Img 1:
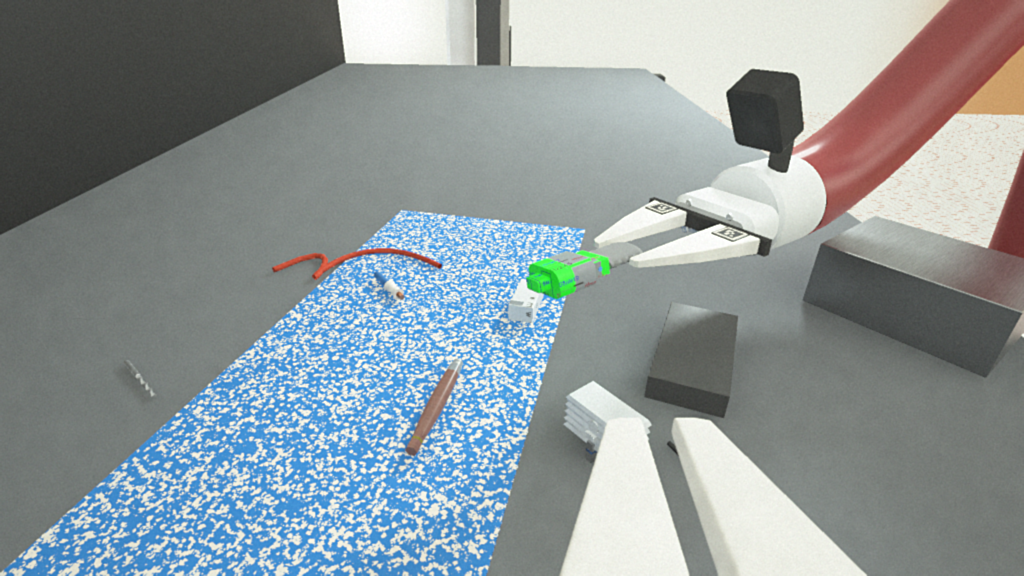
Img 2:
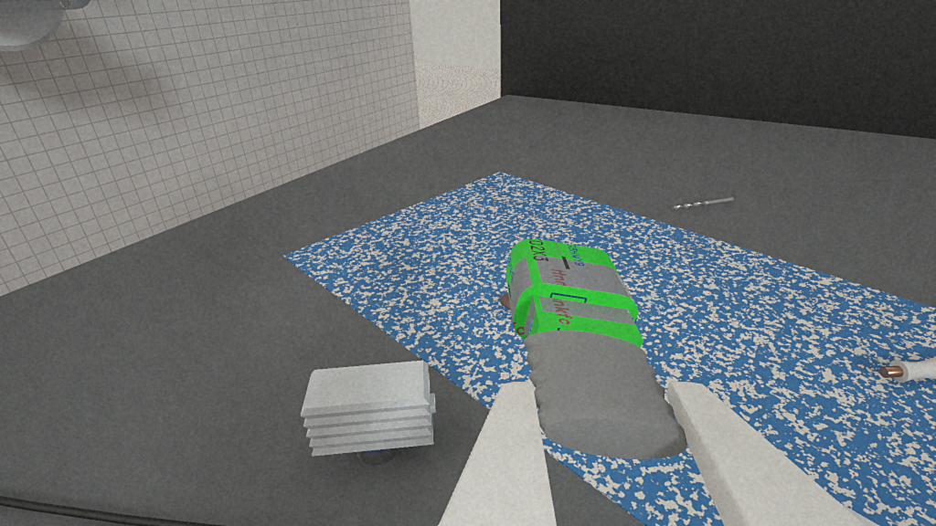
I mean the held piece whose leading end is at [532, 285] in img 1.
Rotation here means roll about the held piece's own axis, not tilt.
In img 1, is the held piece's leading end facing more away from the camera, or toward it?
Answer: Toward

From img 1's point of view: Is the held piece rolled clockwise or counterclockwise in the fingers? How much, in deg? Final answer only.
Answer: 10 degrees counterclockwise

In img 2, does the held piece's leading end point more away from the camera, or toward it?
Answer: Away
